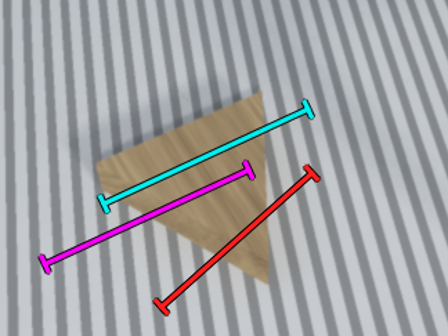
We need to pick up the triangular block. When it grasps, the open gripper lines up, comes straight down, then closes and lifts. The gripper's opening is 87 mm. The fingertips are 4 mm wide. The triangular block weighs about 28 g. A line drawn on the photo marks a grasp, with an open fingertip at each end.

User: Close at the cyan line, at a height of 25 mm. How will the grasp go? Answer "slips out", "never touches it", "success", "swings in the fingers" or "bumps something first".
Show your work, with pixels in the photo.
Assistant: Open fingertips: (103, 203) and (308, 109)
Way in: clear.
Between the pads: nothing. They close 7 mm short of it.
Answer: never touches it
